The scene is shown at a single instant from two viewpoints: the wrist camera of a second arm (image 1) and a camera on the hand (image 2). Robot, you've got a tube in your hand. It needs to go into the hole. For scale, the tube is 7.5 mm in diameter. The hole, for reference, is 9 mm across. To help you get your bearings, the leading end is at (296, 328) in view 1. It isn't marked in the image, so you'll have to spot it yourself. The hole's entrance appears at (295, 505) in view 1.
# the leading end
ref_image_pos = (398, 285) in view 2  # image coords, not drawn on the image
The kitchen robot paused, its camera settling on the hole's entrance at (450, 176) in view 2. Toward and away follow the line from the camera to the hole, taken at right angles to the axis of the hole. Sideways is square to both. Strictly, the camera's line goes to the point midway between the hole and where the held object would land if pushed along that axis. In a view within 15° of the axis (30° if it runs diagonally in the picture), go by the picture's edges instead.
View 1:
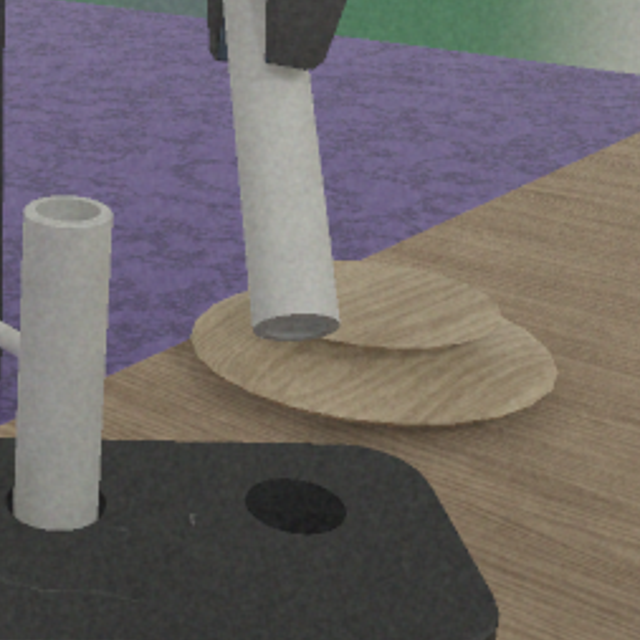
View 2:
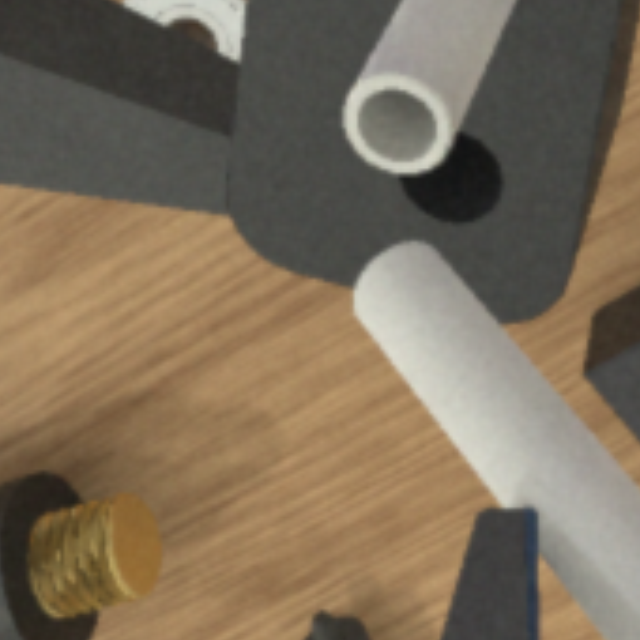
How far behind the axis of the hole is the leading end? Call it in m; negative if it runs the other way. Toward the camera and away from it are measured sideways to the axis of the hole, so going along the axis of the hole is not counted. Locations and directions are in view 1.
-0.0004
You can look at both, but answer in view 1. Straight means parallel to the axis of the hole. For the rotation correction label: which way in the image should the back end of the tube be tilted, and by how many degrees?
Right, 11°
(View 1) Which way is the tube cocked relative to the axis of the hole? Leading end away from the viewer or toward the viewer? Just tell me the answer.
Toward
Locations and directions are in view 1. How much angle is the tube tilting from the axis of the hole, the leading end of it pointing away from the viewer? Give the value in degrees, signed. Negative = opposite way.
-42
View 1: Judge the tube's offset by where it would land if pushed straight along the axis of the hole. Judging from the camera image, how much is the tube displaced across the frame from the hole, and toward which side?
1.2 mm toward the left
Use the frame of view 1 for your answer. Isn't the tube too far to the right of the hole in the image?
No
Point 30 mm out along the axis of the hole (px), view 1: (323, 188)
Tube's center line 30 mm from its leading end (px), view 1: (264, 31)
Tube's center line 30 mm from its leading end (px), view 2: (624, 564)
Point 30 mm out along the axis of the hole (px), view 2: (349, 409)
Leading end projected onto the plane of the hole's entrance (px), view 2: (451, 162)
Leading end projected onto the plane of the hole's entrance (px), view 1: (281, 505)
